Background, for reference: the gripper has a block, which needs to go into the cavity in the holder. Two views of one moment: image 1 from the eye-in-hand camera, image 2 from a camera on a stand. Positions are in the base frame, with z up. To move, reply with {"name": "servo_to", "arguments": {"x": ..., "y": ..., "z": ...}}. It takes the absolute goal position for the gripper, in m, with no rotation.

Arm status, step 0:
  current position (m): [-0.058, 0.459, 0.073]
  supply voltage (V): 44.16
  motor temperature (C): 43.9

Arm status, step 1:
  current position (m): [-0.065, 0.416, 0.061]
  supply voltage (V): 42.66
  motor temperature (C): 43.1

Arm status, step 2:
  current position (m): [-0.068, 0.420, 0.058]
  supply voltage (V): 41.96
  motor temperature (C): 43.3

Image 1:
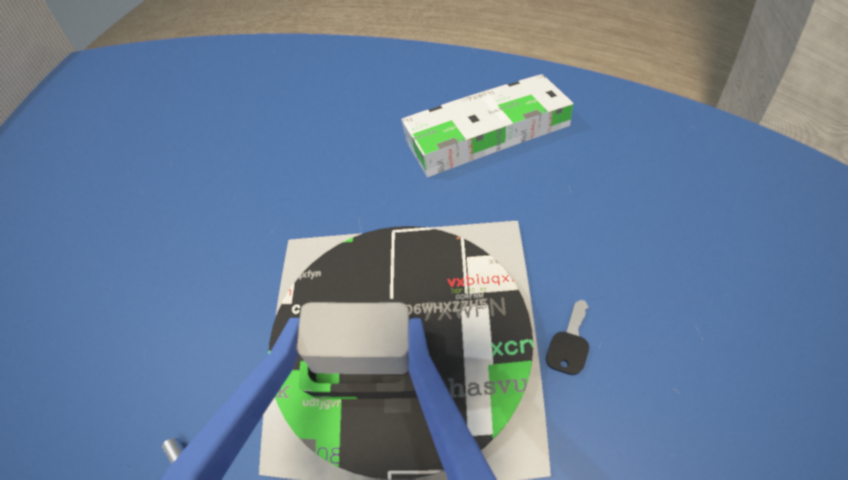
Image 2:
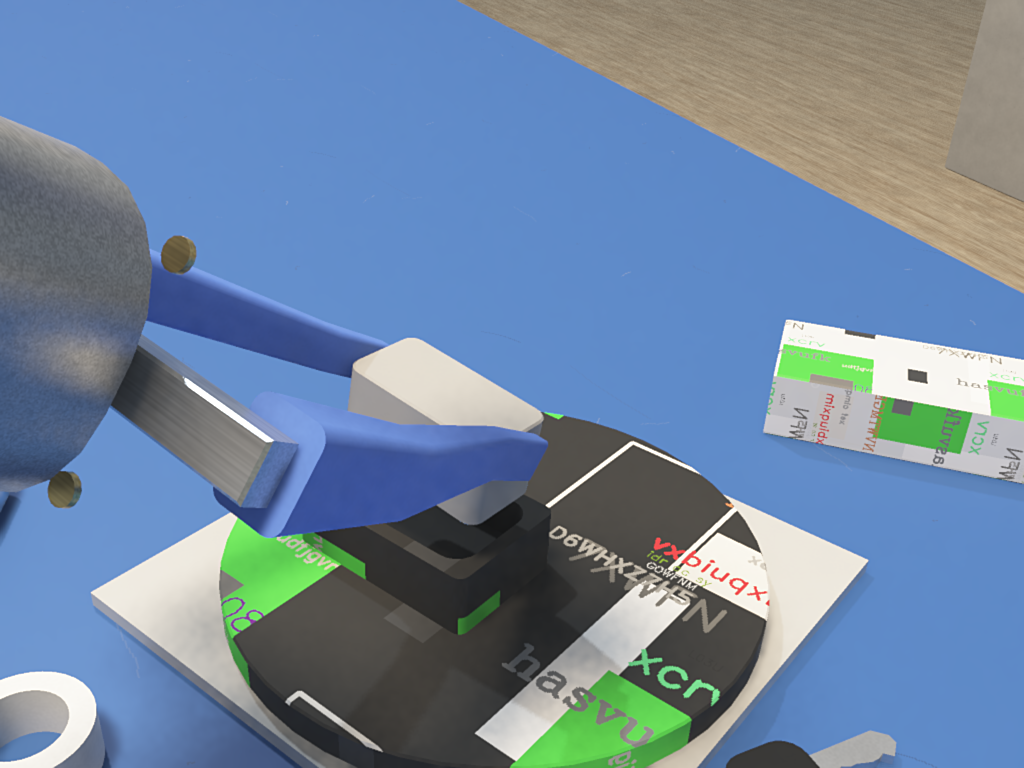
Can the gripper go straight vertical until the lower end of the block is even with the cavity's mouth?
{"name": "servo_to", "arguments": {"x": -0.068, "y": 0.420, "z": 0.045}}
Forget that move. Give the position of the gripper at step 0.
[-0.058, 0.459, 0.073]
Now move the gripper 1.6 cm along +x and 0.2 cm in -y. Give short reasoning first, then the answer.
Now at [-0.068, 0.420, 0.058]
Move by [0.016, -0.002, 0.000]
x: -0.068 + 0.016 = -0.052
y: 0.420 - 0.002 = 0.418
z: 0.058 + 0.000 = 0.058
=> {"name": "servo_to", "arguments": {"x": -0.052, "y": 0.418, "z": 0.058}}
